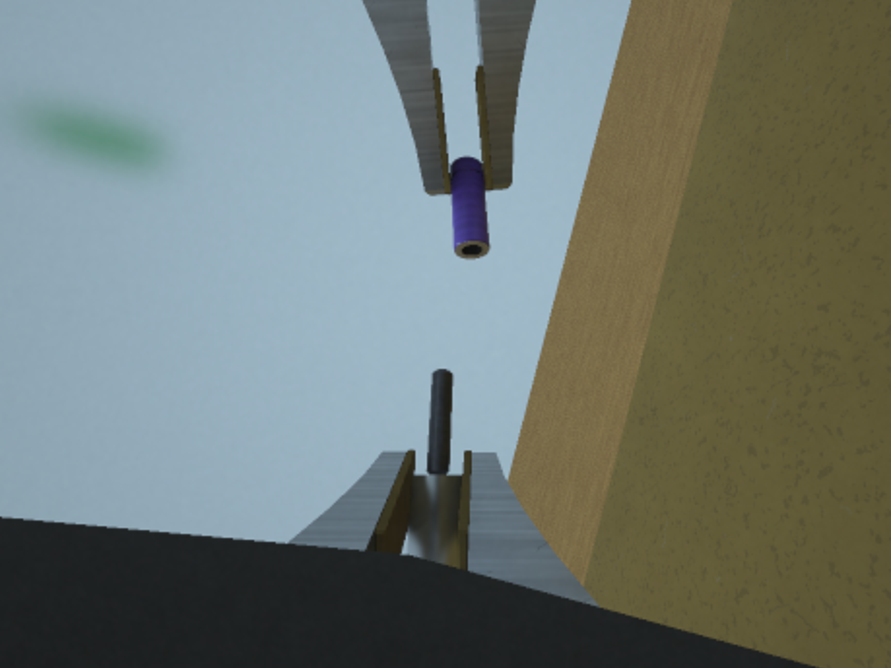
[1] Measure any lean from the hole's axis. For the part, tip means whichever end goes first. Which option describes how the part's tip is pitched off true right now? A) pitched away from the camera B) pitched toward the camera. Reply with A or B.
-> B
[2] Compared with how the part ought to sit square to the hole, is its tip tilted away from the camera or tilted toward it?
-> Toward it
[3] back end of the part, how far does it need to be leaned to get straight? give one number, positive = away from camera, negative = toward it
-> -3°
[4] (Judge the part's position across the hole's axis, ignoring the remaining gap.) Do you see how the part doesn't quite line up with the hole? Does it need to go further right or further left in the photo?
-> It needs to go further right.
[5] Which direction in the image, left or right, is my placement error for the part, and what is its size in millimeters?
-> Left, 7 mm
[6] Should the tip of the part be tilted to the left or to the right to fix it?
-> The tip should be tilted to the left.
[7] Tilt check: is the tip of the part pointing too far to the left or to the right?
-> right
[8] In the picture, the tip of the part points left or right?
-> right
